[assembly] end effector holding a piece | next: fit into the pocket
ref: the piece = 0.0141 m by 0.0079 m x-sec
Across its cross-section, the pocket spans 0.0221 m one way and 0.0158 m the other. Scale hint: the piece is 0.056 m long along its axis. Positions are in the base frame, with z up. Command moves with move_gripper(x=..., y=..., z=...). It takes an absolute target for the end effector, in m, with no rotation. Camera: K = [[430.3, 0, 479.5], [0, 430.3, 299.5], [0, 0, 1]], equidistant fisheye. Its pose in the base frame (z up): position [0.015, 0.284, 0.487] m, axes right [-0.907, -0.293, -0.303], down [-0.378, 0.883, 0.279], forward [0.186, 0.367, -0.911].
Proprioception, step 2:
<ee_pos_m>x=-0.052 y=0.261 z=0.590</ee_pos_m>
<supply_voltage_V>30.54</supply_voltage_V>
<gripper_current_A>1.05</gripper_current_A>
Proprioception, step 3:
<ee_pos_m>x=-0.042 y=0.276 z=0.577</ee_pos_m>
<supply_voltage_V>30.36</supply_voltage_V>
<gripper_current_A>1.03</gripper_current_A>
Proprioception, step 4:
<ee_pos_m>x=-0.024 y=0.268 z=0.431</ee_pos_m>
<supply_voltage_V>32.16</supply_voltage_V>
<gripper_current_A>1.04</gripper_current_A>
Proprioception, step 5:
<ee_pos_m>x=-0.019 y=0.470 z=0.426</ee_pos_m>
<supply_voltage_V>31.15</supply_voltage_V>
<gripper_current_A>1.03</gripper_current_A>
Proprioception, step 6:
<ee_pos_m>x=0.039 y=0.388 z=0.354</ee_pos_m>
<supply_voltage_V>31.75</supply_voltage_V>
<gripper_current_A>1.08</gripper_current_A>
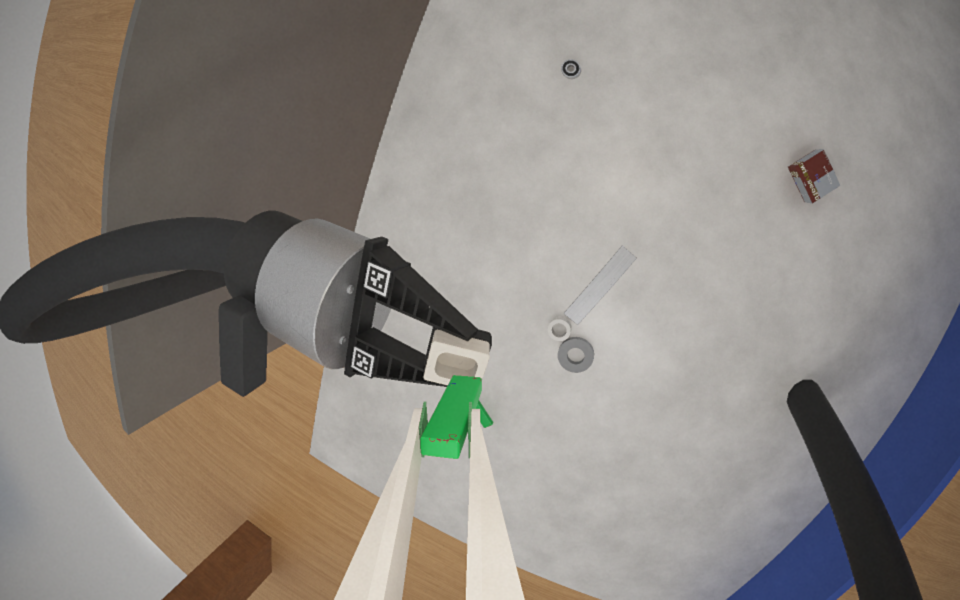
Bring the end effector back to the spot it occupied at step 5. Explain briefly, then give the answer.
Now at x=0.039 y=0.388 z=0.354
Move by x=-0.058 y=0.082 z=0.072
x: 0.039 - 0.058 = -0.019
y: 0.388 + 0.082 = 0.470
z: 0.354 + 0.072 = 0.426
=> move_gripper(x=-0.019, y=0.470, z=0.426)
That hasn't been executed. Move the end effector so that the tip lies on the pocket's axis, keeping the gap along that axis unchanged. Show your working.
Now at x=0.039 y=0.388 z=0.354
Move by x=0.004 y=0.010 z=0.001
x: 0.039 + 0.004 = 0.043
y: 0.388 + 0.010 = 0.398
z: 0.354 + 0.001 = 0.355
=> move_gripper(x=0.043, y=0.398, z=0.355)
